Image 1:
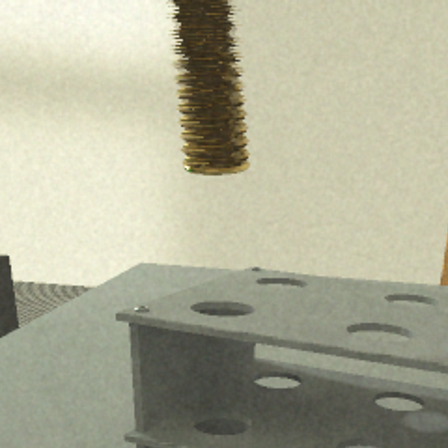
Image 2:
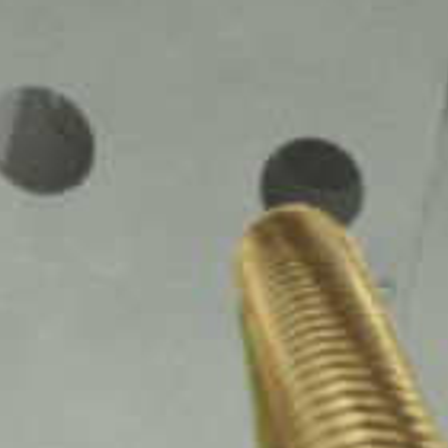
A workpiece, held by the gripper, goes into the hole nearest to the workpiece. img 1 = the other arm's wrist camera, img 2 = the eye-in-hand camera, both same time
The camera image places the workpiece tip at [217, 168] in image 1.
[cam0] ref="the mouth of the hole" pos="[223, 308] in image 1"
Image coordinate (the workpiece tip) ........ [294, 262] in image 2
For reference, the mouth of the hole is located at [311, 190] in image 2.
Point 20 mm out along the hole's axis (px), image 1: [223, 243]
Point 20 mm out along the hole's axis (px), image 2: [303, 217]
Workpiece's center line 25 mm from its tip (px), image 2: [312, 323]
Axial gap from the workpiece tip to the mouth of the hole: 40.7 mm
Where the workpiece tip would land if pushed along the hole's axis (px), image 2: [312, 200]
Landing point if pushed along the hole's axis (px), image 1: [217, 307]

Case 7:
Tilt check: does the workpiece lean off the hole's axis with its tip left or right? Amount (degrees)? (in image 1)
5° right

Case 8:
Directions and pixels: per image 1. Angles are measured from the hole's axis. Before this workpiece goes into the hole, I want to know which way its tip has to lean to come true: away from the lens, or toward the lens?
Toward the lens

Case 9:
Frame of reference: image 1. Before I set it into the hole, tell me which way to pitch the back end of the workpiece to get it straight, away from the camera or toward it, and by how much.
Away from the camera by 9°

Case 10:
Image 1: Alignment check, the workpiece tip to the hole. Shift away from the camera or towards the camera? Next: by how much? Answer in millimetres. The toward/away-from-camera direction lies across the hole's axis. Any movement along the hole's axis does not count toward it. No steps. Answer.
0.4 mm towards

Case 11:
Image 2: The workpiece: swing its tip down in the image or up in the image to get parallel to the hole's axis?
Down

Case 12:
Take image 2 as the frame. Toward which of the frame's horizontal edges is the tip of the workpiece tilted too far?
Toward the top edge
